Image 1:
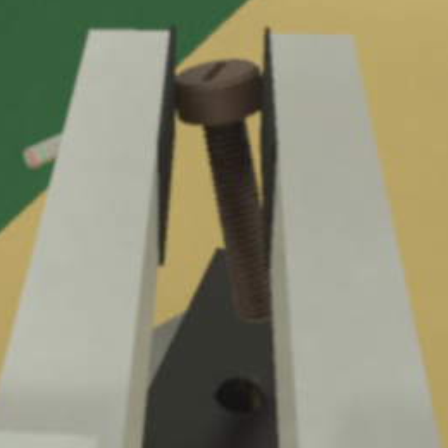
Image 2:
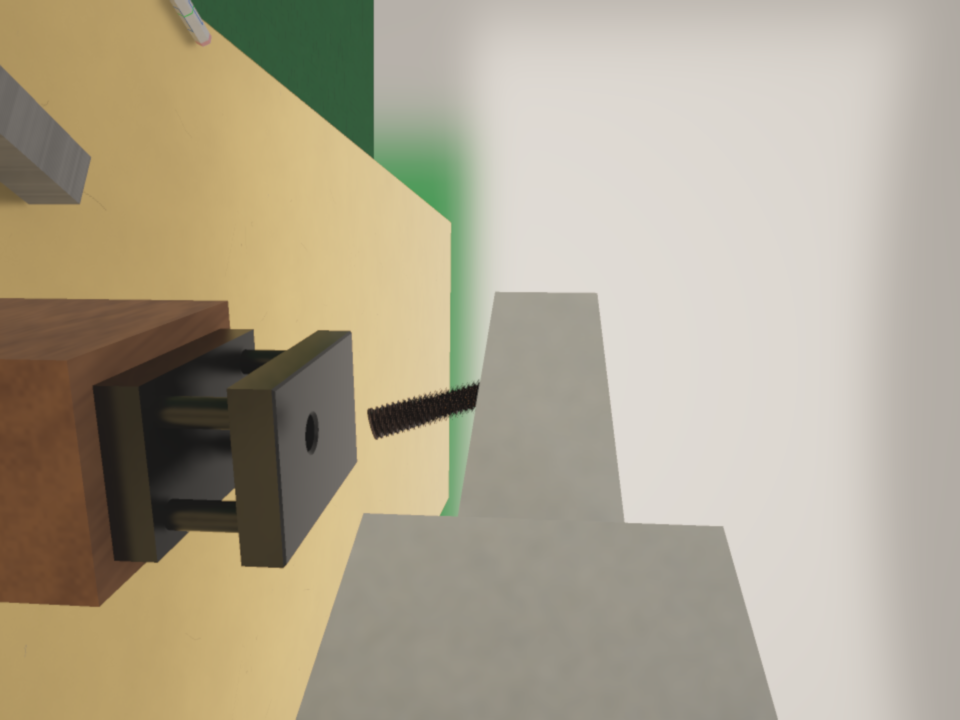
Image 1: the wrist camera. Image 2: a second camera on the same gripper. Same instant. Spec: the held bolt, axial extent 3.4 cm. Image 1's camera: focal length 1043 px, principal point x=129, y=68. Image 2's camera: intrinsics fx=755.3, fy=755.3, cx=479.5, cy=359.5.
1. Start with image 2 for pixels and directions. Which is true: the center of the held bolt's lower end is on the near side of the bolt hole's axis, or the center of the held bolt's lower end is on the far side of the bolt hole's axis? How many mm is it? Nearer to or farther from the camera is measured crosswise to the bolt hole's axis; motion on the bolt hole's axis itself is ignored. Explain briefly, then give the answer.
Image 2: tip at x=371, y=424, bolt hole at x=312, y=433
Image 1: tip at x=258, y=311, bolt hole at x=239, y=392
Let g be the gap along the axis, d the offset away from image 2's camera, and s the offset downward in image 2
s ≈ -1.7 mm
In image 2 it looks 10.0 mm out along the axis: 0.95 g + 0.3 d = 10.0
In image 1 it looks 2.1 mm across the axis (right is positive): 0.54 d + 0.84 s = 2.1
Solving: g = 8.5 mm, d = 6.5 mm
Answer: far side, 6.5 mm
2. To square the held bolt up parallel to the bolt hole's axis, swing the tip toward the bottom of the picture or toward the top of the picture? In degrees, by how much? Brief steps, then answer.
Tip at x=371, y=424
10 mm back along its center line: x=427, y=409
If it were straight, that would be at x=428, y=425
The difference has a component of 16.7 px toward the top of the picture
At about 5.77 px/mm, that's 16.7 / 5.77 = 2.9 mm
Its rear end leans asin(2.9 / 10) = 17° that way, so its tip points toward the bottom of the picture
Answer: up, 17 degrees
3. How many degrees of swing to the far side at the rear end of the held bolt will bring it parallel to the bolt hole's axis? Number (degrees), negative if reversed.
-5
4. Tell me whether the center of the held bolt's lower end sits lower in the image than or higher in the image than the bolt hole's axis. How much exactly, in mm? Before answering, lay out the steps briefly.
Tip at x=371, y=424, bolt hole at x=312, y=433
Gap along the axis ≈ 8.5 mm
Pushed straight in, it lands at x=323, y=423
Its miss has a component of 10.2 px toward the top of the picture
Scale that way ≈ 5.88 px/mm
Offset = 10.2 / 5.88 = 1.7 mm
Answer: higher, 1.7 mm
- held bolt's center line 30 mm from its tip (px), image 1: x=220, y=102
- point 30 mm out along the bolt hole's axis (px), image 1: x=247, y=211
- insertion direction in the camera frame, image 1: [0.02, 0.87, 0.49]
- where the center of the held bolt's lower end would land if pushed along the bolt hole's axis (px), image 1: x=256, y=358
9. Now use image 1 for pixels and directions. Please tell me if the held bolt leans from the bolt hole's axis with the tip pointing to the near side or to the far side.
near side
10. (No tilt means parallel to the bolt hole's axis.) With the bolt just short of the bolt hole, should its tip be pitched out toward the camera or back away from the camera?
Back away from the camera
